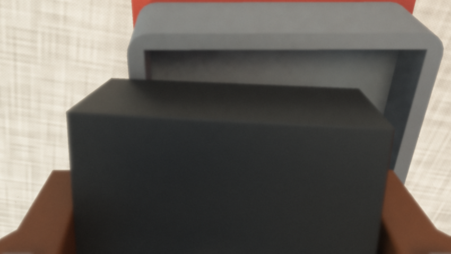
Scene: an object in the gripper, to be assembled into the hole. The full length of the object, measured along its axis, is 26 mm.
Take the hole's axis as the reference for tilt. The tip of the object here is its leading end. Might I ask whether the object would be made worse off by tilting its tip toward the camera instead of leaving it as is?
No

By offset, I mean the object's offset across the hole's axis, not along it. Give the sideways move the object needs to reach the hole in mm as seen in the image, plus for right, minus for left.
+12 mm

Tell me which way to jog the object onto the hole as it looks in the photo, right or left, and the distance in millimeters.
Right, 12 millimeters

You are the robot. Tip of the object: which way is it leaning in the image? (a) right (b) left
a

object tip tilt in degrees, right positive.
4
